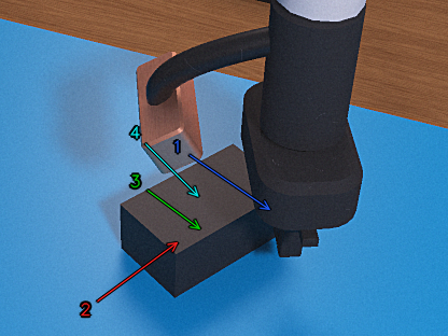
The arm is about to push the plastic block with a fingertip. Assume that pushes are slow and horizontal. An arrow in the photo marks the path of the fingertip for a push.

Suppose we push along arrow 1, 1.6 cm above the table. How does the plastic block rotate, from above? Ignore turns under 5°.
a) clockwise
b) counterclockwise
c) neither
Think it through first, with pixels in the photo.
The push goes from [189, 155] to [269, 209].
In the photo, it goes mostly right.
The center of mass is at [204, 218].
The push's line passes above the center of mass.
Pushing right, above the center of mass, turns it clockwise.
Answer: a
